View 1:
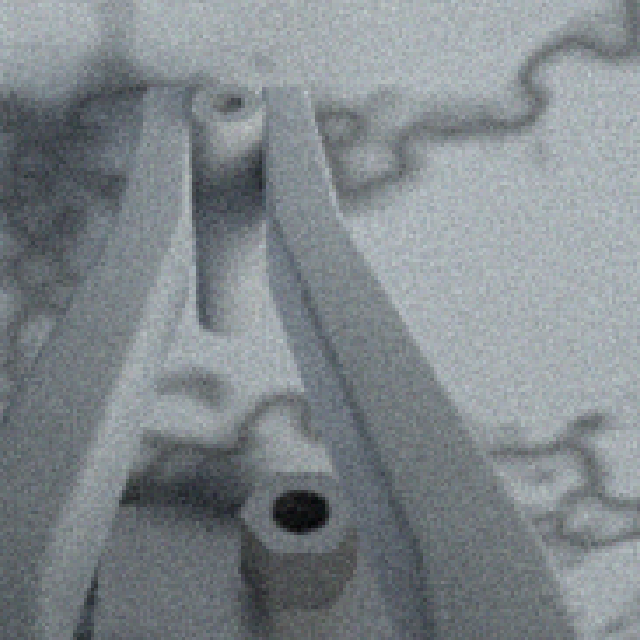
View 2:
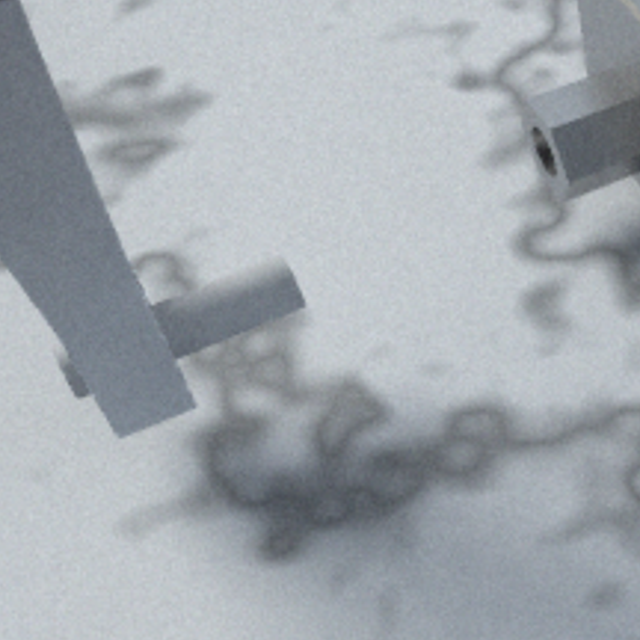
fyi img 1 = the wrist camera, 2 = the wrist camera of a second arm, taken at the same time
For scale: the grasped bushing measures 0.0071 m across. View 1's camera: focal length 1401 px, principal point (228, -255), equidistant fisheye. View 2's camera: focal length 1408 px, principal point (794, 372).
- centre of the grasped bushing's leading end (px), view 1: (230, 314)
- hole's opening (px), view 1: (300, 511)
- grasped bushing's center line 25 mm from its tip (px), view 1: (226, 126)
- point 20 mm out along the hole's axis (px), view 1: (304, 407)
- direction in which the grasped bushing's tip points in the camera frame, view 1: [0.02, 0.94, 0.35]
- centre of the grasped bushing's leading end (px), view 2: (293, 280)
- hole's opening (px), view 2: (544, 152)
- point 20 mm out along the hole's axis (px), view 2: (407, 204)
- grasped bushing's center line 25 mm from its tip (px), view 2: (88, 363)
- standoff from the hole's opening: 37.7 mm
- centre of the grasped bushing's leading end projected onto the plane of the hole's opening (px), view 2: (568, 173)
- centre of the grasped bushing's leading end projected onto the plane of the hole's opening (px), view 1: (233, 526)

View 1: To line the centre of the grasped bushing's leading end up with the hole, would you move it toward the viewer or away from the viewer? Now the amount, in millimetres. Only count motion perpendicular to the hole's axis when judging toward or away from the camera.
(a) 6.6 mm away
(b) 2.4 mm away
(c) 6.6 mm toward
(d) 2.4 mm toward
b

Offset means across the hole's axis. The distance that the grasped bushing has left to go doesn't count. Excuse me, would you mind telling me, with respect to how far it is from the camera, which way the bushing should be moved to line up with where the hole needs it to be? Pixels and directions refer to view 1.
Farther from the camera

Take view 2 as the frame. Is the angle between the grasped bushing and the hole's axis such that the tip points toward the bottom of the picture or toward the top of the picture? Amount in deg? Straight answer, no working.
up, 1 deg

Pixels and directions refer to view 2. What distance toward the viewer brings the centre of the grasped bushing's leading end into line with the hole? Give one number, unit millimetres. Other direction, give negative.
-7.6

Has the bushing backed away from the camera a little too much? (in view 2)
No
